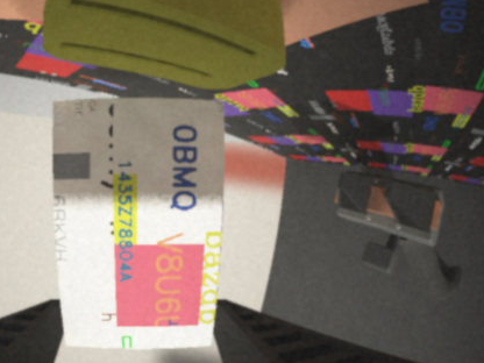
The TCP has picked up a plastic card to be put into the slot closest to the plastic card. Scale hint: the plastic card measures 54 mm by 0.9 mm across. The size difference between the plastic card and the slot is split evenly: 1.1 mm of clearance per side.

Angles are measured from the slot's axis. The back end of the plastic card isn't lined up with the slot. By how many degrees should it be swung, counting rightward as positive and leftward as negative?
-5.5°
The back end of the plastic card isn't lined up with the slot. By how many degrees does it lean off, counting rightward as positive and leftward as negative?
+5.5°
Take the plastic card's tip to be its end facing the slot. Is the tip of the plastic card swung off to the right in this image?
No.
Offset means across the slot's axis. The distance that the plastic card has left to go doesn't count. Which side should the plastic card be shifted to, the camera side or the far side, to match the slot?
The far side, 9 mm.
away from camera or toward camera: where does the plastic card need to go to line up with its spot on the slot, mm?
away from camera, 9 mm
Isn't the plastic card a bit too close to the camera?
Yes
